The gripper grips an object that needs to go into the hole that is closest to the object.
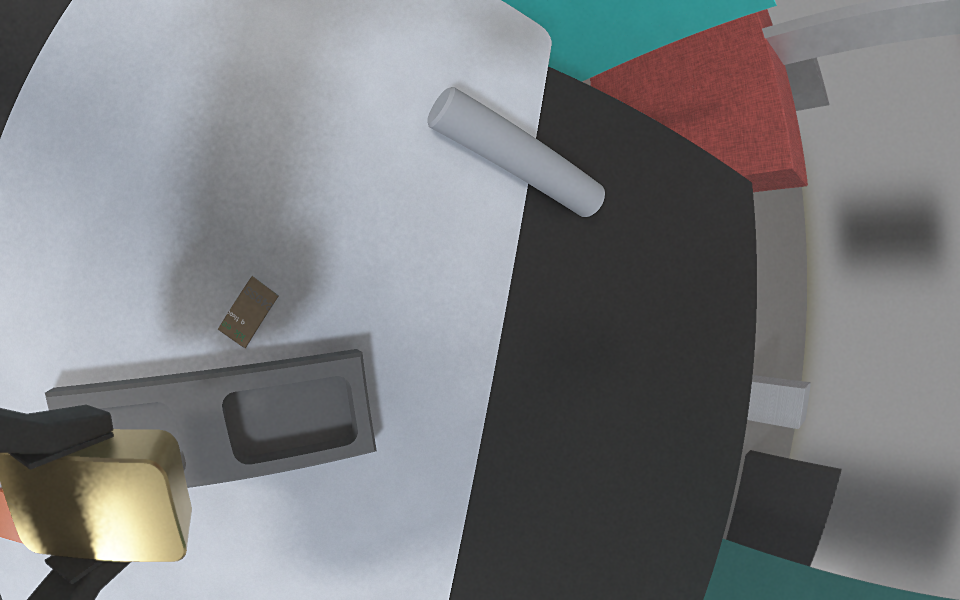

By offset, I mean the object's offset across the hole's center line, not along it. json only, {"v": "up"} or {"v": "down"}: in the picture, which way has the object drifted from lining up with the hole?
{"v": "up"}

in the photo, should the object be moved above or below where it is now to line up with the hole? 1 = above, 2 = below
2

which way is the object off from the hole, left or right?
right

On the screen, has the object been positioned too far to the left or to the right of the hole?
It has been positioned too far to the right.

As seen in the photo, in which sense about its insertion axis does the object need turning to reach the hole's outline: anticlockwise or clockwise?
anticlockwise
